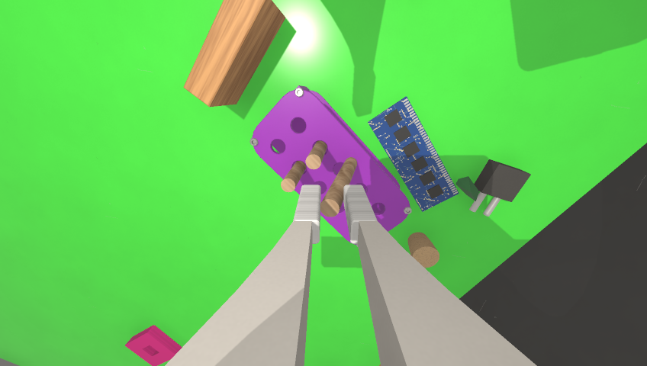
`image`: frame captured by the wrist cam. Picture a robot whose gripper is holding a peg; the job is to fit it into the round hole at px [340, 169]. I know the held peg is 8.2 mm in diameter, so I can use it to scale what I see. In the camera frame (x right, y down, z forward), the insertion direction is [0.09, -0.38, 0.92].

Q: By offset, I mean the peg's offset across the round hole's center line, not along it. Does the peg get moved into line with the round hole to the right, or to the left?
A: left
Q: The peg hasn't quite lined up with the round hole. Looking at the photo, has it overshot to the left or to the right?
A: It has overshot to the right.
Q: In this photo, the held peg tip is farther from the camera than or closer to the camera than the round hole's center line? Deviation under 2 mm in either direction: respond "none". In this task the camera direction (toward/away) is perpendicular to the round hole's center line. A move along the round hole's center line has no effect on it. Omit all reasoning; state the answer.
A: closer
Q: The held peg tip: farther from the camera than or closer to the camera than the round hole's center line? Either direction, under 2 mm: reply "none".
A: closer
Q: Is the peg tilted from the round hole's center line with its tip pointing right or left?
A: right
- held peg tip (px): [351, 163]
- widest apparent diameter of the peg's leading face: 12 px
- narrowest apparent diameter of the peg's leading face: 12 px
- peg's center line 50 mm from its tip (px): [336, 193]
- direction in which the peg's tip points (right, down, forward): [0.24, -0.38, 0.89]
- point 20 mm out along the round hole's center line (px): [339, 180]
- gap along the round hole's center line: 0.8 mm
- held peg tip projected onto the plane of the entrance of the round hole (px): [351, 162]
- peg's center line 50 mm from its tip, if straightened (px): [352, 193]
